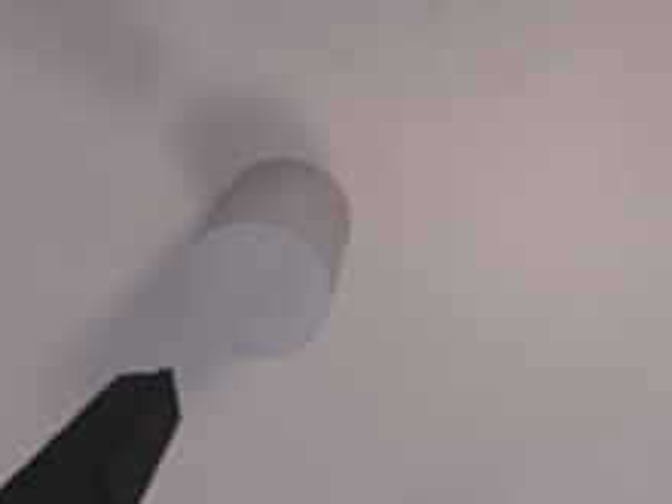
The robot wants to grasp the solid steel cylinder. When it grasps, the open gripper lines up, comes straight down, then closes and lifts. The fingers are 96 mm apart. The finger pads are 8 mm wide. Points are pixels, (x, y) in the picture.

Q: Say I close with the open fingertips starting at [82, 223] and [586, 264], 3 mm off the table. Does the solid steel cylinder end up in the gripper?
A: Yes.
